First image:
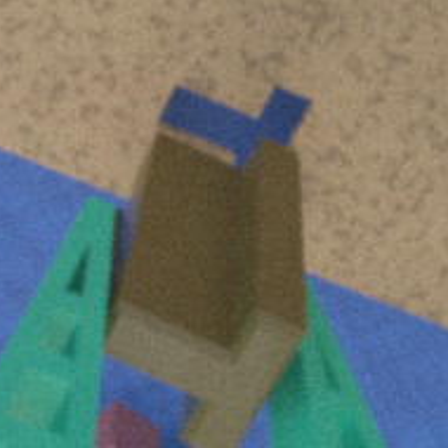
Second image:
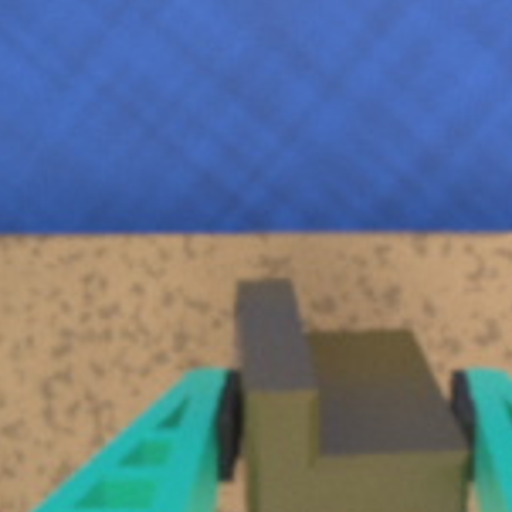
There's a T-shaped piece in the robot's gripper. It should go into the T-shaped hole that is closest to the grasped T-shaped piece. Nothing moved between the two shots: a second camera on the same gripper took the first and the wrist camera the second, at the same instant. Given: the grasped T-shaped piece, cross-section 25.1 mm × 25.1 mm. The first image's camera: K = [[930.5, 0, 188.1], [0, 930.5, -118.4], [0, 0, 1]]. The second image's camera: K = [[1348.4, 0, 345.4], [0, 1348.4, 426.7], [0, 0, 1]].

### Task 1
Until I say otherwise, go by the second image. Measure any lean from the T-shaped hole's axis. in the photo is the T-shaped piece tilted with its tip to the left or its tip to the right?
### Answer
left
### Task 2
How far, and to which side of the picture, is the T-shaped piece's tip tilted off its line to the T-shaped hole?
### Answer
5° to the left
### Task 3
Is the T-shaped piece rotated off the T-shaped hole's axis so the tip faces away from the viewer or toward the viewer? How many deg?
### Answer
0°
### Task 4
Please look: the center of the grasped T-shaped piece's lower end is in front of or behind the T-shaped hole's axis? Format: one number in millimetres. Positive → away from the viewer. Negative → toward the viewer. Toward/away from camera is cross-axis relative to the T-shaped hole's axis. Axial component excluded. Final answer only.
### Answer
-6.2
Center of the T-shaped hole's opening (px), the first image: (225, 129)
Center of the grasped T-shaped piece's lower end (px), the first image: (209, 174)
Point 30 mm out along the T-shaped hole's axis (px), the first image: (229, 229)
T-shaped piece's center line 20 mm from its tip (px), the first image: (200, 241)
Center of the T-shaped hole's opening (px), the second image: (320, 382)
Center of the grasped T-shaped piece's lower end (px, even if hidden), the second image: (324, 359)
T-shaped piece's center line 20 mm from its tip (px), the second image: (337, 408)
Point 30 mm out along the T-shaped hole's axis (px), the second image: (320, 461)
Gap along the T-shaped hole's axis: 7.0 mm
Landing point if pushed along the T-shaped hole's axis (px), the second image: (324, 343)
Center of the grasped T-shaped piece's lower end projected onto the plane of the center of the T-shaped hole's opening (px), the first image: (208, 153)
